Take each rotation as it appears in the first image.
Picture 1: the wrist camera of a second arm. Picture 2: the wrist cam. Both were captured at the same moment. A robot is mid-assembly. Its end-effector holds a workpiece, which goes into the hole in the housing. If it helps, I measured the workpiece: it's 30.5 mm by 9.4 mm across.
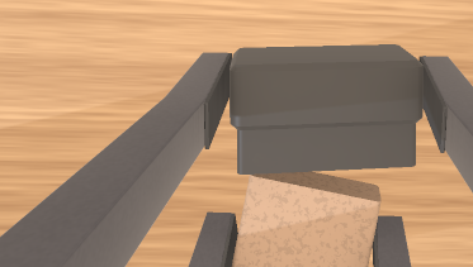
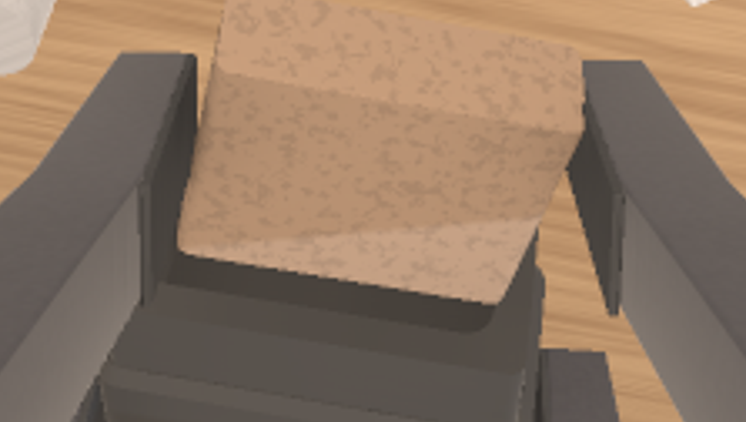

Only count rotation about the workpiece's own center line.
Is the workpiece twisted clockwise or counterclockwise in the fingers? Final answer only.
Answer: counterclockwise

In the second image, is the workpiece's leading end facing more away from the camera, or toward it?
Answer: away
